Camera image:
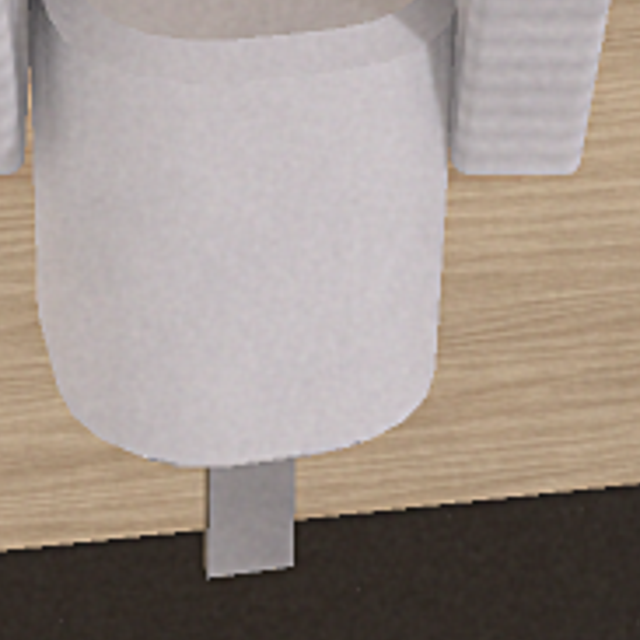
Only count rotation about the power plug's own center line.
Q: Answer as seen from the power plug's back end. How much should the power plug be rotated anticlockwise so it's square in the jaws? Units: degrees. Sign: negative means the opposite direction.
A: -13
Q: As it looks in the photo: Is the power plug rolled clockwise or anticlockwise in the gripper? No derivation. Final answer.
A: anticlockwise
